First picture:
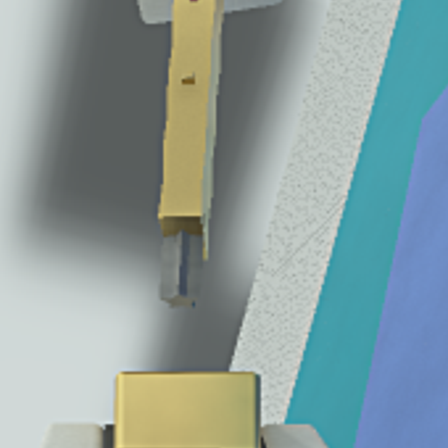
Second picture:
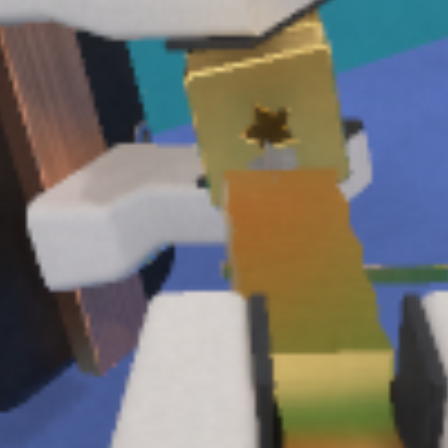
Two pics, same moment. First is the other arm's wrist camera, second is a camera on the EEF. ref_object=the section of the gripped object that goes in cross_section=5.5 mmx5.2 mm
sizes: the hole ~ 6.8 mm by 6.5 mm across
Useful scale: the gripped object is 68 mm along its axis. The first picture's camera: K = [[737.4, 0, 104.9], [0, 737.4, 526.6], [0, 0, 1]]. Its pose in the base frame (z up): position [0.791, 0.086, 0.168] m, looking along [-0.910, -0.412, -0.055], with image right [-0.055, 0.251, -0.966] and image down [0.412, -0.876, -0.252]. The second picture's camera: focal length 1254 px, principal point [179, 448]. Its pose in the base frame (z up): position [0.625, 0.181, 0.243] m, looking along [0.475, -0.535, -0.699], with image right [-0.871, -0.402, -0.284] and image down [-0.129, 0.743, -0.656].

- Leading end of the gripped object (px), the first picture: [180, 301]
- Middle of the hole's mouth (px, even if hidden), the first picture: [181, 388]
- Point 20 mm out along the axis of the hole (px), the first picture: [181, 240]
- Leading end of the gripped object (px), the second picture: [273, 161]
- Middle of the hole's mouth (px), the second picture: [269, 130]
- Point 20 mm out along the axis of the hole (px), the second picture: [277, 188]
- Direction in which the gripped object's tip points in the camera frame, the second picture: [-0.02, -0.59, 0.81]
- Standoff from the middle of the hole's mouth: 11.7 mm
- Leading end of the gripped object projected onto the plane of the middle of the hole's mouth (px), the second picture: [268, 129]
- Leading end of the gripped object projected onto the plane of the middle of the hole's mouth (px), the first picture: [180, 388]
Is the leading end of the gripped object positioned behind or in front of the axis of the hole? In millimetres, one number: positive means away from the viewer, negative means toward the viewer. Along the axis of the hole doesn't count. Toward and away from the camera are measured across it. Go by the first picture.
0.0
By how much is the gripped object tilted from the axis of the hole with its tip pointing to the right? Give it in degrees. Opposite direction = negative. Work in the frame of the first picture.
-4
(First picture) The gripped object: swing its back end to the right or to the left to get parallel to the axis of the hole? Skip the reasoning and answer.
Left
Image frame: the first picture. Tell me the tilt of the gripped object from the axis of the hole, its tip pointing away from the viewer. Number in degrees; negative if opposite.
-2
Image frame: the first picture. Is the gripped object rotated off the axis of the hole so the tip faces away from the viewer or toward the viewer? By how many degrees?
2° toward
